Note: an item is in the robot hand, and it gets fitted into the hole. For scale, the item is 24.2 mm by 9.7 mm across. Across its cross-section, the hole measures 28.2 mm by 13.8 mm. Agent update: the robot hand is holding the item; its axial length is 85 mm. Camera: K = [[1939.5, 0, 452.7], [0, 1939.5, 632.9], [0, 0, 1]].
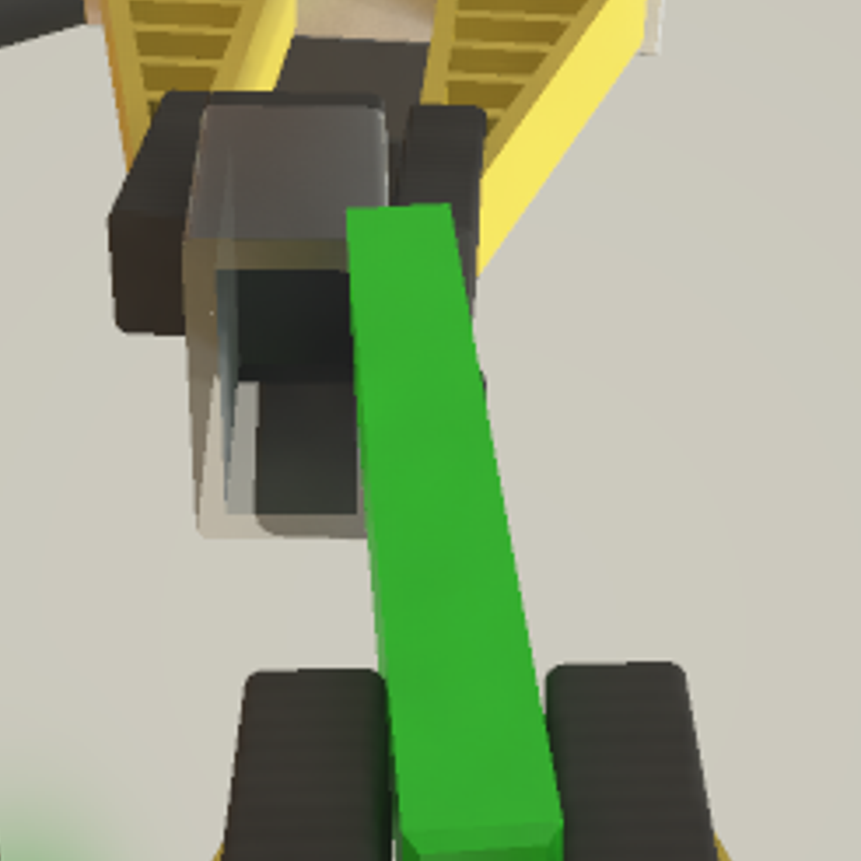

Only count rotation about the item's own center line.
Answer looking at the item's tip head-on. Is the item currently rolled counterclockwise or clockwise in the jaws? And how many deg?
0°
